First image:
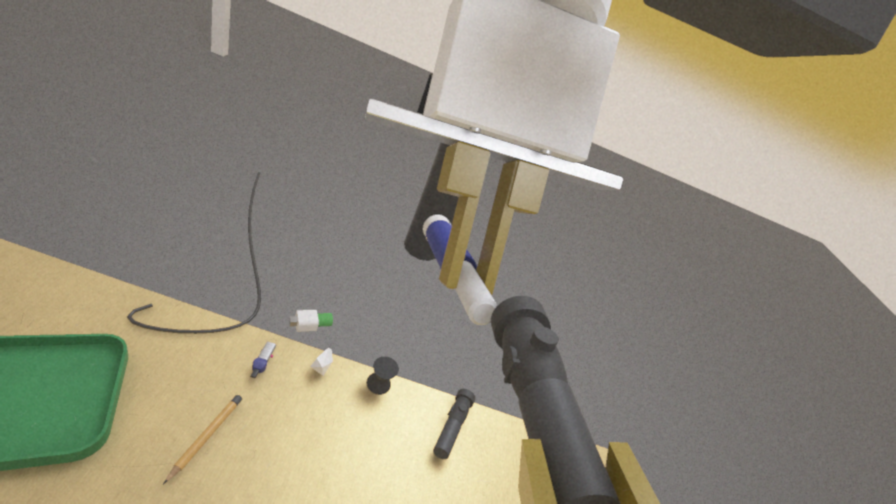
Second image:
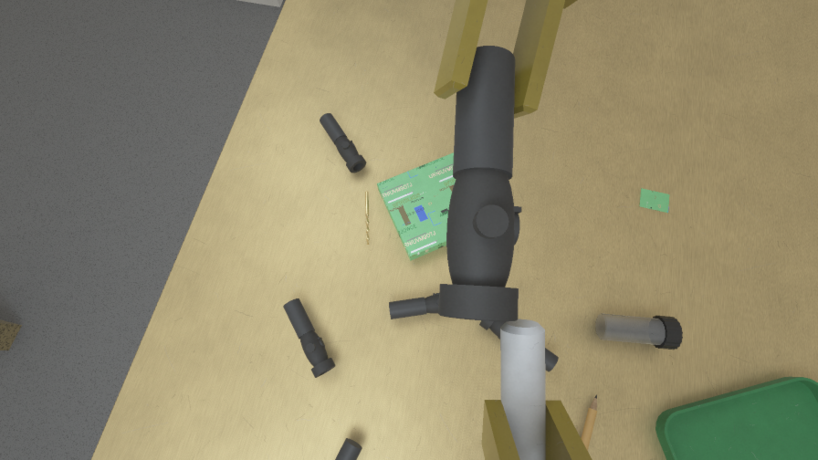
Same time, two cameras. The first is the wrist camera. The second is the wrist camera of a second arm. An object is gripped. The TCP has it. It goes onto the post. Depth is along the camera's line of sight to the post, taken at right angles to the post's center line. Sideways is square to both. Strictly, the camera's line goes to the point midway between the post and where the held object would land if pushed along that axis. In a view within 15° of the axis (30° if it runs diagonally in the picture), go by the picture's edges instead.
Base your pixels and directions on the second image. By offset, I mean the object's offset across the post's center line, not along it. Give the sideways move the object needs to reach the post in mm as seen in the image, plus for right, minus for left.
+12.7 mm
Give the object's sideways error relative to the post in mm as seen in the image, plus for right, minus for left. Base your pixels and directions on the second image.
-12.7 mm
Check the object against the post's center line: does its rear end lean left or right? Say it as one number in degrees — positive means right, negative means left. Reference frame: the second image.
2
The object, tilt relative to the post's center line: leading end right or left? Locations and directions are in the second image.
left
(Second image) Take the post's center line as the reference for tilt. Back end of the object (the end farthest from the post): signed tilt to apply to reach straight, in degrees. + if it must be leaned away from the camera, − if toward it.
-10°
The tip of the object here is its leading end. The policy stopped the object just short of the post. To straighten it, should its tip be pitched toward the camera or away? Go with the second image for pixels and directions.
Its tip should be pitched away from the camera.
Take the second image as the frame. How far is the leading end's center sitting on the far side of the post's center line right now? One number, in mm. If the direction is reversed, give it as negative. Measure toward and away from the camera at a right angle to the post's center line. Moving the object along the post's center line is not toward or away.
-4.9
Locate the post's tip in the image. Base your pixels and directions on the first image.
(484, 313)
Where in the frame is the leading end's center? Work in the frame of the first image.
(517, 317)
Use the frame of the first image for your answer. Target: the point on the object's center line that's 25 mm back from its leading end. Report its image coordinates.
(532, 361)
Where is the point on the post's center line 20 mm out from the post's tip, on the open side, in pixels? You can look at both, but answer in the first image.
(499, 340)
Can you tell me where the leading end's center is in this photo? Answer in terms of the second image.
(477, 317)
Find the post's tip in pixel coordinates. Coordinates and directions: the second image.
(522, 323)
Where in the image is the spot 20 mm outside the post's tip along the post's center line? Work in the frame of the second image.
(522, 255)
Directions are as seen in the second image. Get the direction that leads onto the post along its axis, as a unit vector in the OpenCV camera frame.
[0.01, 1.00, 0.03]
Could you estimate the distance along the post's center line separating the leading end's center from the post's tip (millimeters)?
2.4
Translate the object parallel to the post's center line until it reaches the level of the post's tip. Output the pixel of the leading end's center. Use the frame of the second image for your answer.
(477, 325)
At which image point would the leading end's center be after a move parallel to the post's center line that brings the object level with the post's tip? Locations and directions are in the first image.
(515, 314)
